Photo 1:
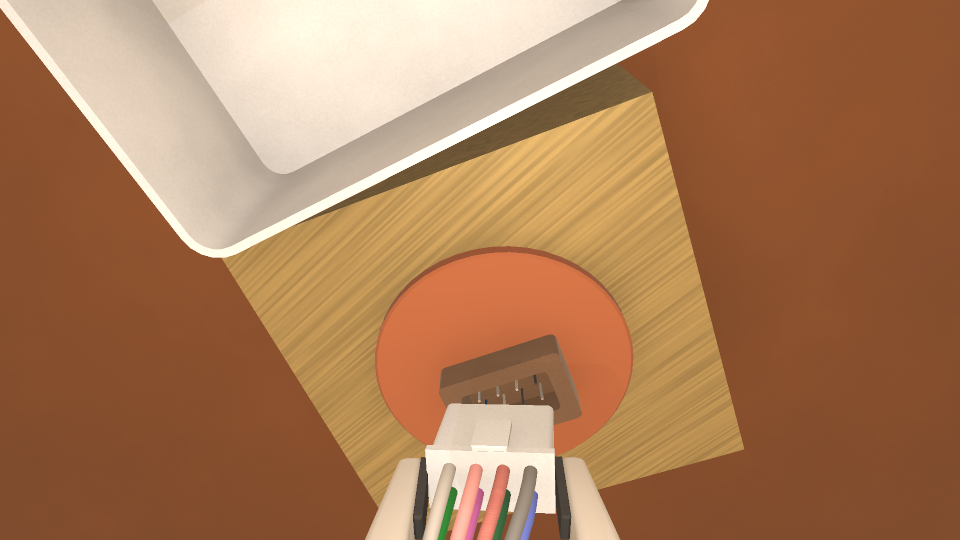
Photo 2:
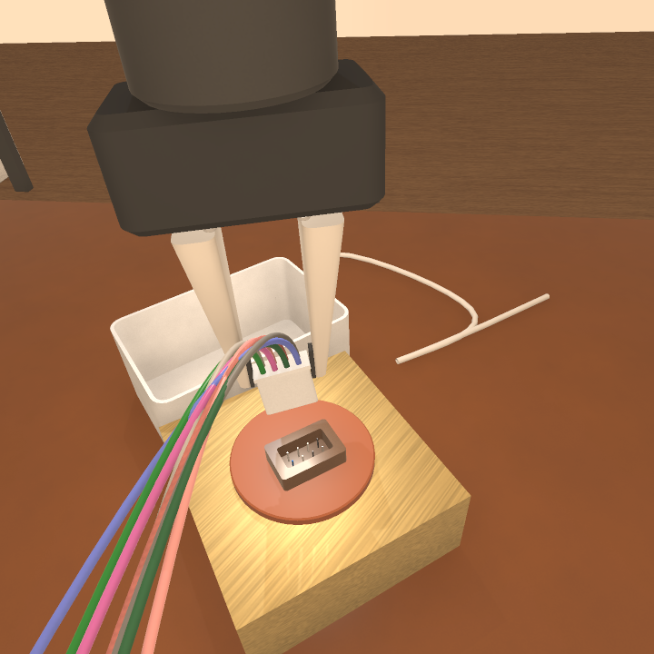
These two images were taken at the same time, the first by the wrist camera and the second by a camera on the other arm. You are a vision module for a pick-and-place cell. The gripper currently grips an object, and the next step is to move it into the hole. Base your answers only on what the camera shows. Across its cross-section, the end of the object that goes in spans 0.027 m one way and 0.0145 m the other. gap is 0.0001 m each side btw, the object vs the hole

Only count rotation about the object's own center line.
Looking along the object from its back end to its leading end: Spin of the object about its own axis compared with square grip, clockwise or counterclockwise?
Counterclockwise
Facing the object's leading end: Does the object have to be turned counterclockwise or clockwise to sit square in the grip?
Counterclockwise
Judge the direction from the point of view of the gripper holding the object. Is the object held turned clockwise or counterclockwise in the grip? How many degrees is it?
2° counterclockwise
